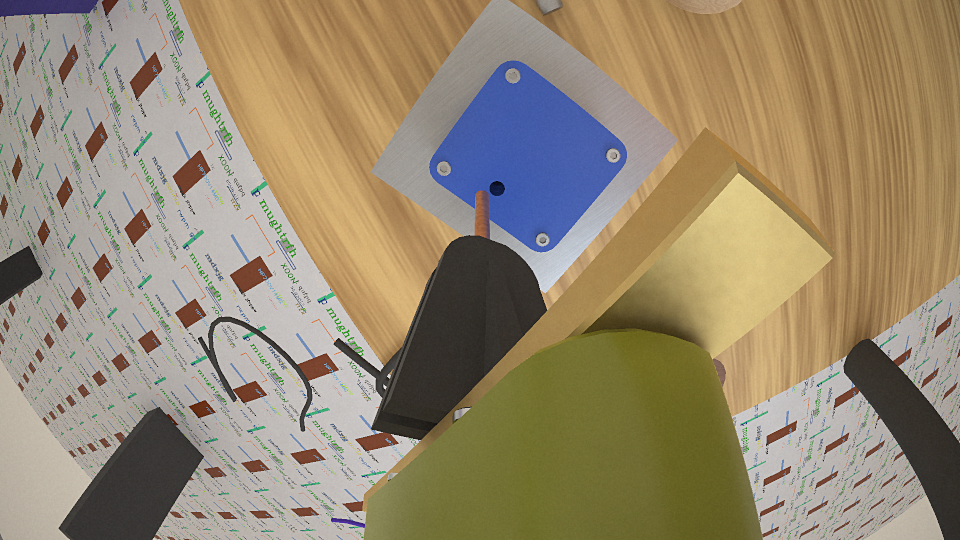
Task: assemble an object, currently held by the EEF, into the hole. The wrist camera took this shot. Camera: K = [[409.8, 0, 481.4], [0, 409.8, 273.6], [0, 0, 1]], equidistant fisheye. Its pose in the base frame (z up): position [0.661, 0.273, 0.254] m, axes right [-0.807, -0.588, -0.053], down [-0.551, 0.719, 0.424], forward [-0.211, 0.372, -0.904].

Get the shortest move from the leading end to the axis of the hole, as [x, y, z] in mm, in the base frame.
[-4.3, -1.0, 0.0]

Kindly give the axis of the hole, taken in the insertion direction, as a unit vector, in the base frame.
[0.00, 0.00, -1.00]

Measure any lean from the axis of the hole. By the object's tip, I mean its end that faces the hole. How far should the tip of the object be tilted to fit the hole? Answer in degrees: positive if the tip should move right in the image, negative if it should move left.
+3°

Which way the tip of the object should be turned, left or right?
It should be turned to the right.

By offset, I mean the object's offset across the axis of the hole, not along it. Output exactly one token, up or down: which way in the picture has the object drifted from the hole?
up

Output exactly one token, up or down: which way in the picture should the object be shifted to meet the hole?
down

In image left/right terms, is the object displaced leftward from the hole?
Yes

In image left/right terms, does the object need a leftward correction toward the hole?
No

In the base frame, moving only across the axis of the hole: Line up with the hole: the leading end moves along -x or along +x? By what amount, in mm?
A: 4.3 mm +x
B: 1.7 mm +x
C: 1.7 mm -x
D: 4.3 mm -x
D

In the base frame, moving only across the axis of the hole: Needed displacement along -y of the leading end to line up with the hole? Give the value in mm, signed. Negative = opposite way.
1.0

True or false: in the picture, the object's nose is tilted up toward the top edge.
True

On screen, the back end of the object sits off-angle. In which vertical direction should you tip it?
Up
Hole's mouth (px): (497, 188)
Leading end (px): (482, 195)
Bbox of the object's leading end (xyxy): [475, 189, 489, 201]
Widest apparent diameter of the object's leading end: 14 px
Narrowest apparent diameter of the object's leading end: 11 px
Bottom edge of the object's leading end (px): (482, 201)
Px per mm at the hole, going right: 3.0
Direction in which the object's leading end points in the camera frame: [0.00, -0.71, 0.70]

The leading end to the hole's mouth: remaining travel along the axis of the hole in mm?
Hard to tell when looking along the axis: about 14 to 29 mm. A look from the side would settle it.
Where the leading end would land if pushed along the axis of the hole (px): (484, 183)
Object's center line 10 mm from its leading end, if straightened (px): (480, 204)
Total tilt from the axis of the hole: 21°
